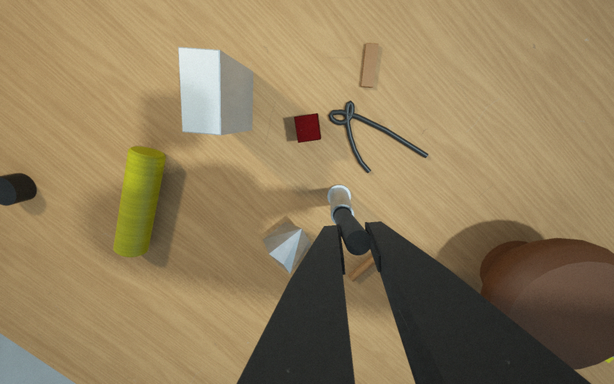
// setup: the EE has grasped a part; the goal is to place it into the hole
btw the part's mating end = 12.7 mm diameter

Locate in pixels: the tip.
(342, 217)
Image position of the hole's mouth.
(342, 215)
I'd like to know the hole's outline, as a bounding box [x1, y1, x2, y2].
[333, 206, 351, 224]
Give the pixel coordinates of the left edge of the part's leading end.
(334, 218)
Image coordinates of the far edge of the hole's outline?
(343, 224)
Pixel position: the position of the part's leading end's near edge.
(341, 208)
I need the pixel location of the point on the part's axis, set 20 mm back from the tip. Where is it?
(348, 226)
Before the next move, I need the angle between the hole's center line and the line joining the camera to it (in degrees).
20.3°
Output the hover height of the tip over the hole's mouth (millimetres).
3.3 mm
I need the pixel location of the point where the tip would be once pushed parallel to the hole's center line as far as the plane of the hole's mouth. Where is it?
(342, 215)
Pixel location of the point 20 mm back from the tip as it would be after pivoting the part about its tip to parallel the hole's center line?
(344, 228)
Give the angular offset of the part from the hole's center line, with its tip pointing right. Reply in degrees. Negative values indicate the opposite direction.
-7.1
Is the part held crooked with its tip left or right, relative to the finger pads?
left
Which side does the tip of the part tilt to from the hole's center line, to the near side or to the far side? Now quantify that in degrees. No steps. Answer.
far side, 2.5°
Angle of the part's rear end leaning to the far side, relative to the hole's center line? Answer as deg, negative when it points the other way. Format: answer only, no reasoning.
-2.5
